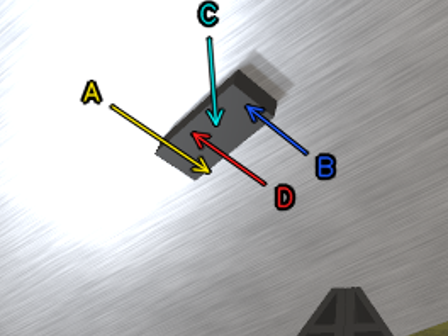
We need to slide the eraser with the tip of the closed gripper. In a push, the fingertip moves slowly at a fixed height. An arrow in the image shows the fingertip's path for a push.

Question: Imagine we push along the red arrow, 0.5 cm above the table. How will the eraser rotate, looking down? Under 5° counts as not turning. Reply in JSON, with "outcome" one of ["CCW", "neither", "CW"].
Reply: {"outcome": "CW"}
